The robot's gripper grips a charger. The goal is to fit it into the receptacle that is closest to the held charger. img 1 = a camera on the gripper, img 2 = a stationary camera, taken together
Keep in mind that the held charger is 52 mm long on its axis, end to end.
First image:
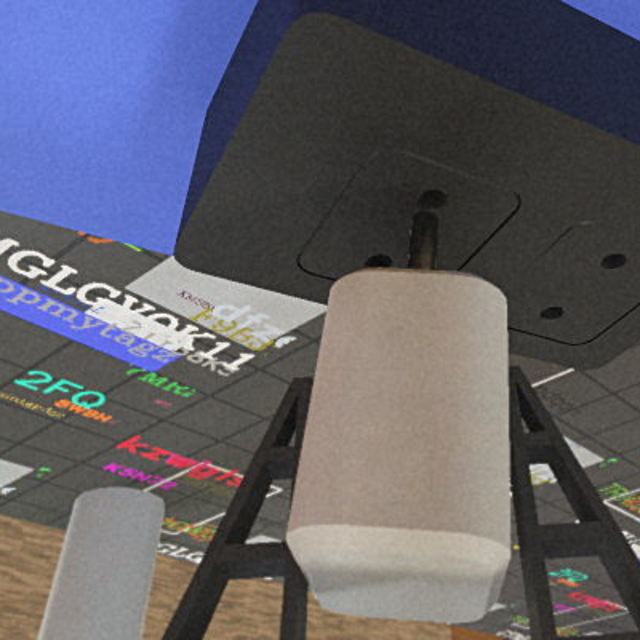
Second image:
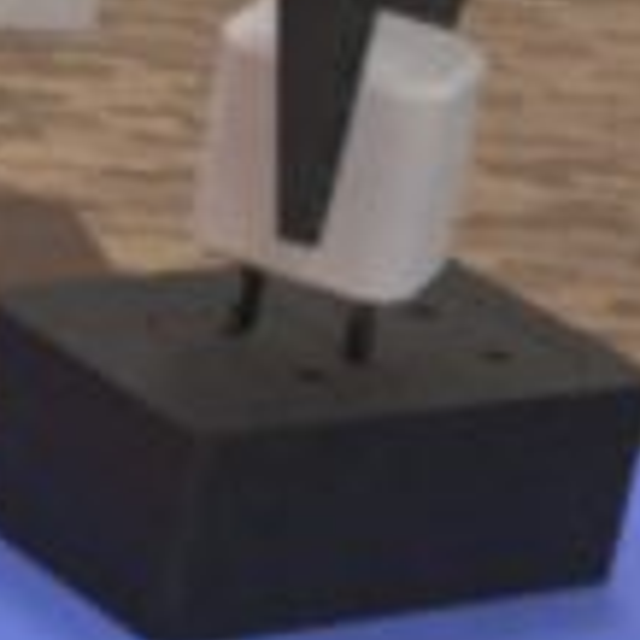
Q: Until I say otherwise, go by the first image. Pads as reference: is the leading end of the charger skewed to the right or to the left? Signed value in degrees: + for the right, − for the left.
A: 6.9

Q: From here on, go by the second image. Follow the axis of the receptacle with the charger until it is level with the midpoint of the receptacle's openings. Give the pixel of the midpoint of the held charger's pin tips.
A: (297, 352)

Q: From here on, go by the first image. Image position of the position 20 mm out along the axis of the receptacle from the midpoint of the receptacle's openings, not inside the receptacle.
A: (410, 336)

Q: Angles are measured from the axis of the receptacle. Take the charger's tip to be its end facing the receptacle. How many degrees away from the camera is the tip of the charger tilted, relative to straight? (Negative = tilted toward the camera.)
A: -1.6°

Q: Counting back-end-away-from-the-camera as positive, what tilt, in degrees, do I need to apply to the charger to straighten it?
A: -1.6 degrees

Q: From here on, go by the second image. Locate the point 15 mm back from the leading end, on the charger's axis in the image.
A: (315, 255)

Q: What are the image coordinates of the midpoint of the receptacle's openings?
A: (272, 353)

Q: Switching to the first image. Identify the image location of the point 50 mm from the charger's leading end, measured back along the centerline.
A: (400, 573)

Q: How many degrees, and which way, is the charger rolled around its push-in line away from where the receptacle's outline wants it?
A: 30.0° counterclockwise.

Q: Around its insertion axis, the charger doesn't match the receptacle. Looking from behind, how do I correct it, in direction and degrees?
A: Clockwise by 30.0°

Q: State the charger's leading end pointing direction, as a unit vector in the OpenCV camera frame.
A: [0.06, -0.73, 0.68]

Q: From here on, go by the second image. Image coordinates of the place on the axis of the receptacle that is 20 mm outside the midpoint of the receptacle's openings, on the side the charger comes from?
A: (296, 232)

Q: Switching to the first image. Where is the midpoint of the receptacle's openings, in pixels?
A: (405, 234)

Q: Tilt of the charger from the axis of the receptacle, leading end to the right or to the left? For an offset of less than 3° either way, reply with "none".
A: right

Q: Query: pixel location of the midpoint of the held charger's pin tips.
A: (425, 251)

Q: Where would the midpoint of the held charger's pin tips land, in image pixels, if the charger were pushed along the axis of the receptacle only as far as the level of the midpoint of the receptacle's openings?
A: (425, 243)

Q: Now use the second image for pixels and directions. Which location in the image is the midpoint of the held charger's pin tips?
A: (299, 341)

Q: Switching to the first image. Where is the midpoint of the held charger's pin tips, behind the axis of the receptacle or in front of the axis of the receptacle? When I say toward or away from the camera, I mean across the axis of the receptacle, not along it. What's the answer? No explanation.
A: behind

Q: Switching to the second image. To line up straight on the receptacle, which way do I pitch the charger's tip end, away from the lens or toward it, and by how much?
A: Toward the lens, 7.1°

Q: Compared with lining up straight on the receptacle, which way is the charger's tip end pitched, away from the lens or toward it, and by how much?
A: Away from the lens, 7.1°
